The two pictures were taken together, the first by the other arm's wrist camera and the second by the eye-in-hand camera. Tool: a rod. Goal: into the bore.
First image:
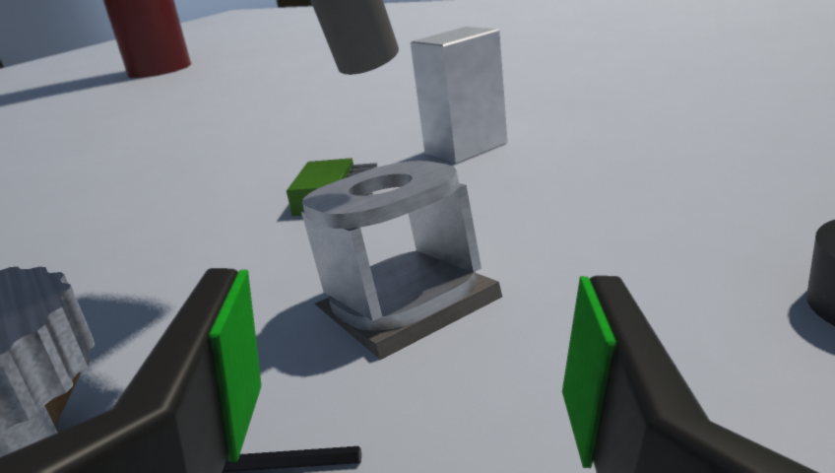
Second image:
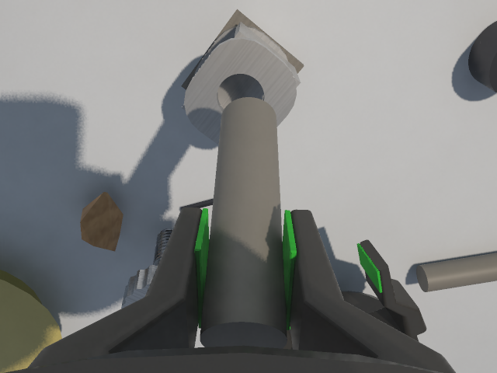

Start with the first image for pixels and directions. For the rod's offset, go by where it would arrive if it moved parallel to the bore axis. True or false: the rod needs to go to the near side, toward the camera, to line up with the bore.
True
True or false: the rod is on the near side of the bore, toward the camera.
False
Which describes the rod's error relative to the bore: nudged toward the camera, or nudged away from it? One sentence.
It's nudged away from the camera.
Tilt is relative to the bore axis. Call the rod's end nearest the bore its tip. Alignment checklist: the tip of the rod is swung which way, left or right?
right
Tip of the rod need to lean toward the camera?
Yes
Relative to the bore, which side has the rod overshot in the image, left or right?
Right
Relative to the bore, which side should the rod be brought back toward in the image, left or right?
Left
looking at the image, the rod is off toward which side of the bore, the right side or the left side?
the right side
